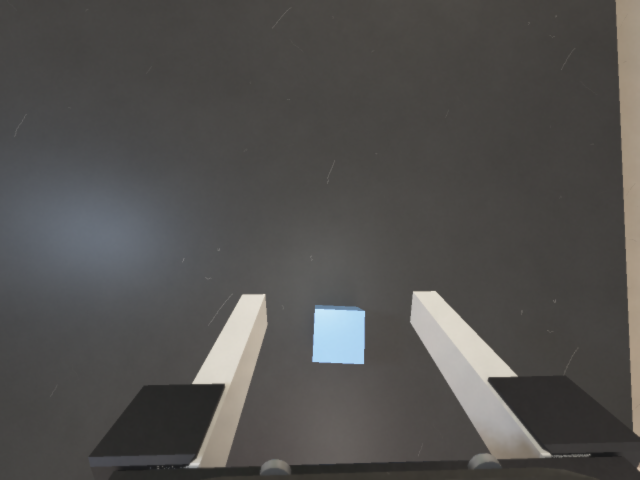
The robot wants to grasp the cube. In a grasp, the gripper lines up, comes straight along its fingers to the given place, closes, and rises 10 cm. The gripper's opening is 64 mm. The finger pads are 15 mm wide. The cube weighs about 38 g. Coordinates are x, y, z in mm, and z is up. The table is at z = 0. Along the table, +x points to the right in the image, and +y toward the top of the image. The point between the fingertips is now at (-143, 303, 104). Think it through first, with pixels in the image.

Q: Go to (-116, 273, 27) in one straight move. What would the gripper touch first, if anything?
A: Path of the gripper's tip: (339, 308) to (368, 340)
Height above the table: 104 mm to 27 mm
After 76 mm, a finger hits the cube at (313, 348).
Answer: The cube
